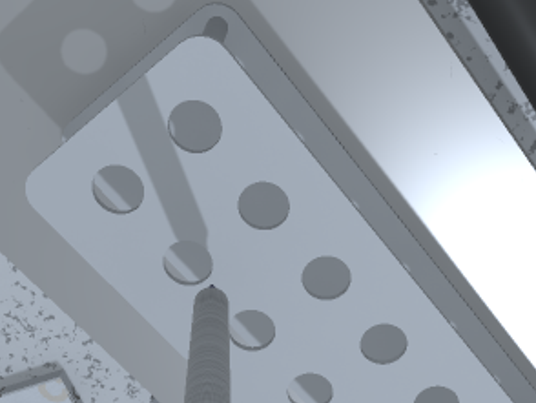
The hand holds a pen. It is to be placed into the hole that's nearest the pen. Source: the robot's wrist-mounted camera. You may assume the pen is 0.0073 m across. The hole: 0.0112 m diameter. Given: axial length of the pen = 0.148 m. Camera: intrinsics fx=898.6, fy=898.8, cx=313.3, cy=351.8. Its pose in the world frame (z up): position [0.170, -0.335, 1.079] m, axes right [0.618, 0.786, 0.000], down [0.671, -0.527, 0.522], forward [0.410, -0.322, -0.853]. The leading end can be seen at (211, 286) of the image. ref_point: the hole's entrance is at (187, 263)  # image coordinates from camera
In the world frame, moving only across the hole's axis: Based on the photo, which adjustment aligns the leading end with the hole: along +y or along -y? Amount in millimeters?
1.4 mm -y
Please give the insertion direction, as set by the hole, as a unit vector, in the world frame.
[0.00, 0.00, -1.00]
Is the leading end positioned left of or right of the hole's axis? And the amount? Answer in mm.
6.4 mm right
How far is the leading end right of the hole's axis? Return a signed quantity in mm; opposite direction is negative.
6.4
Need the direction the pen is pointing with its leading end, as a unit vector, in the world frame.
[0.10, -0.20, -0.98]
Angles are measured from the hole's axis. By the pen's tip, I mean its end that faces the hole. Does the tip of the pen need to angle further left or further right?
Further right
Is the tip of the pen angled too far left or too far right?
Too far left
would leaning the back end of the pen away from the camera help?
yes
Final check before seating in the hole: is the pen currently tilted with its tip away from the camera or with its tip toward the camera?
It is tilted with its tip 12° away from the camera.
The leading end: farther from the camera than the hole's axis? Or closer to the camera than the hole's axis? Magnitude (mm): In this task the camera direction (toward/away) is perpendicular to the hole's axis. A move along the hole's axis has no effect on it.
2.9 mm farther
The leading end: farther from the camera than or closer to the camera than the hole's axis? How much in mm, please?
2.9 mm farther
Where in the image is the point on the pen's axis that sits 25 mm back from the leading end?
(210, 320)
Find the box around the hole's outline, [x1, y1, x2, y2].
[163, 240, 212, 285]
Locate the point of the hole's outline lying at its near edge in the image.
(193, 241)
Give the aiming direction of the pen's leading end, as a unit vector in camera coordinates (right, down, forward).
[-0.10, -0.34, 0.94]
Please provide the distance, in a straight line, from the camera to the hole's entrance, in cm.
20.4 cm
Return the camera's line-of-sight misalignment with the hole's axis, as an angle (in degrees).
27
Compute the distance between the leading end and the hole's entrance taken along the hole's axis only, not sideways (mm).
2.3
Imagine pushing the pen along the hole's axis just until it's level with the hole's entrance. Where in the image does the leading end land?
(212, 281)
